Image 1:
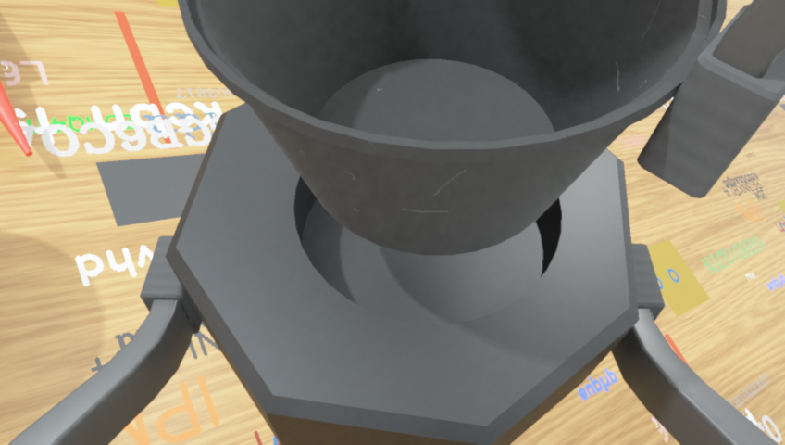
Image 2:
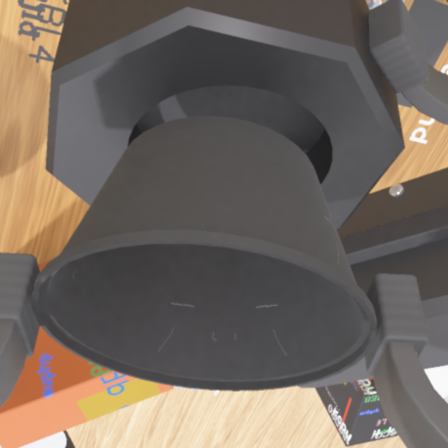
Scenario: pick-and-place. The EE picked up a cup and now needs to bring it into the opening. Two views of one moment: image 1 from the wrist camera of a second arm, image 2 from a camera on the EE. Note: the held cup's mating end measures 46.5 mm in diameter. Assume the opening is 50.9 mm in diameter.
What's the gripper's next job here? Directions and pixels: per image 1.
Tilt the cup's back end 2 degrees right, pivoting on its leading end. Shift the cup 4.5 mm towards the camera. Then slide it straight in.
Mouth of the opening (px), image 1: (427, 200)
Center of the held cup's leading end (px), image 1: (432, 145)
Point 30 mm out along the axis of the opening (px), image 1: (443, 84)
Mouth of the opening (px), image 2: (229, 160)
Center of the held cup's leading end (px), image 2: (217, 185)
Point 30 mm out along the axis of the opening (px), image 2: (226, 264)
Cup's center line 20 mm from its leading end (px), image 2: (209, 258)
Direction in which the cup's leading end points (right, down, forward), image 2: [0.09, -0.84, 0.54]
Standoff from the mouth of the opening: 10.6 mm
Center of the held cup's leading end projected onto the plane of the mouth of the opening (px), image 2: (218, 150)
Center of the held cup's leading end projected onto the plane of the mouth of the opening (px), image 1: (428, 181)
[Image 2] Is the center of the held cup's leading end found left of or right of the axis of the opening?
Left
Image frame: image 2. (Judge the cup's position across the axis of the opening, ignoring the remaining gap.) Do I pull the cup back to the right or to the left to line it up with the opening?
right
